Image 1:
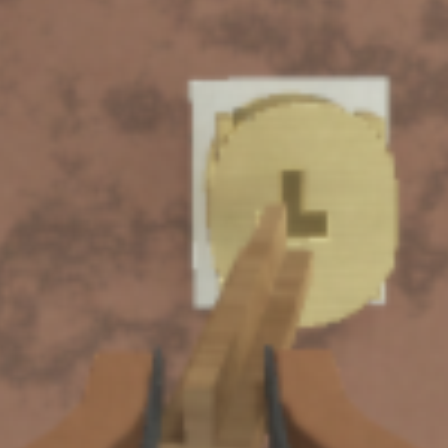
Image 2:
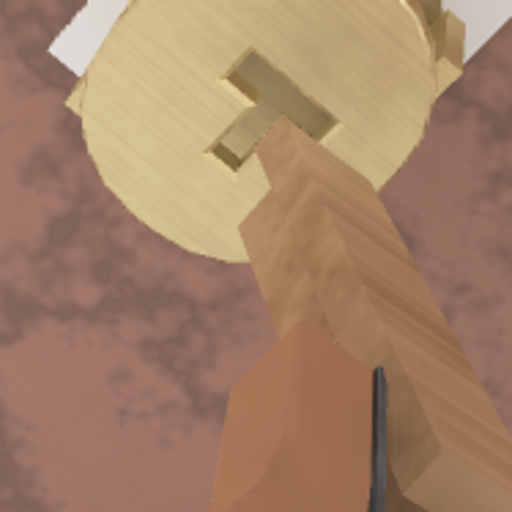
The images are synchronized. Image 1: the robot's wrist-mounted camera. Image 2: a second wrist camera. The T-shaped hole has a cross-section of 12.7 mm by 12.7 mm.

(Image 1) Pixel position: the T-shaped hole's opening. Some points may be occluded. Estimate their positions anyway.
(293, 205)
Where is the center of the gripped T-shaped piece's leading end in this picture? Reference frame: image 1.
(277, 238)
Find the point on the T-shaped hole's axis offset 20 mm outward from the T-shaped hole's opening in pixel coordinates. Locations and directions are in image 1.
(305, 225)
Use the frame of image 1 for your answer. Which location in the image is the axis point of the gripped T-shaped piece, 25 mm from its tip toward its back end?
(252, 299)
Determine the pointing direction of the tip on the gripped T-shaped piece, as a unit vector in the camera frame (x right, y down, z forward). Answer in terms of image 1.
[0.18, -0.32, 0.93]
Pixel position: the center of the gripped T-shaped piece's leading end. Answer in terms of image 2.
(288, 192)
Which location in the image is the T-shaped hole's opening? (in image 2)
(258, 127)
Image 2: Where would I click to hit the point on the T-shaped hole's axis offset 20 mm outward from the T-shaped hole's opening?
(233, 199)
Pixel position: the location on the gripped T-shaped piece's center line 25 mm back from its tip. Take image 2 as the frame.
(337, 303)
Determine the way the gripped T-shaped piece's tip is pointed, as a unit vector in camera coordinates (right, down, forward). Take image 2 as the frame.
[-0.26, -0.40, 0.88]
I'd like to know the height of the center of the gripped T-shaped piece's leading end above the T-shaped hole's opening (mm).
16
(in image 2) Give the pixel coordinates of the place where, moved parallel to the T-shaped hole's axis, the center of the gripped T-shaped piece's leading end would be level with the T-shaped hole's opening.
(304, 134)
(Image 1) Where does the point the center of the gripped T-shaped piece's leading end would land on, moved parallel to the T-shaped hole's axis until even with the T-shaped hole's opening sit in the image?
(269, 221)
